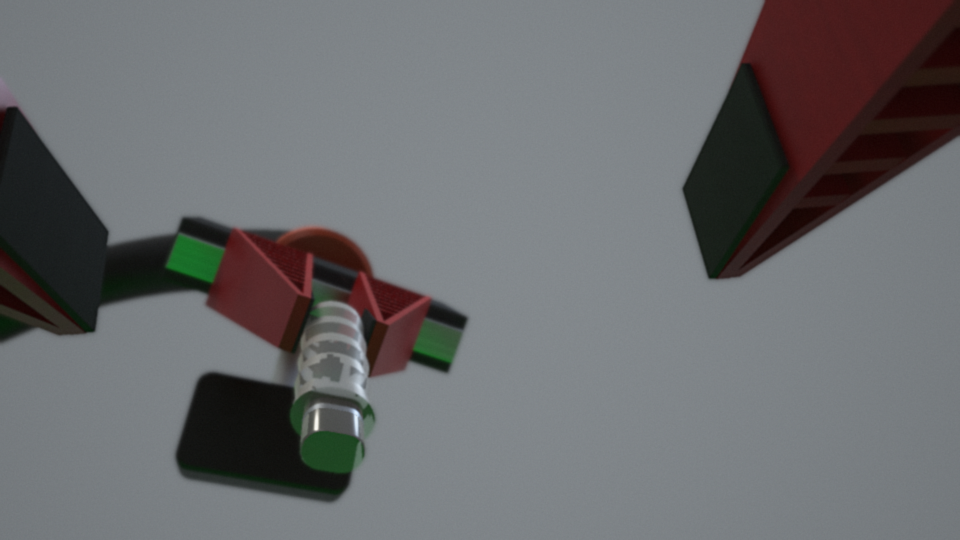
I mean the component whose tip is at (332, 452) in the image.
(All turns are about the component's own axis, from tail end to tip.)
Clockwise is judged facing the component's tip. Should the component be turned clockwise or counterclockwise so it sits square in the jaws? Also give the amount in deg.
Clockwise, 7°
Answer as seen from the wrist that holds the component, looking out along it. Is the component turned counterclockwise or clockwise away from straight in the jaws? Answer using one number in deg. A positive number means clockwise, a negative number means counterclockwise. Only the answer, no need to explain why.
7
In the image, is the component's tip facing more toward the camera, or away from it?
Toward
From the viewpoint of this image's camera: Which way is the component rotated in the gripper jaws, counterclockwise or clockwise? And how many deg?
Counterclockwise, 7°
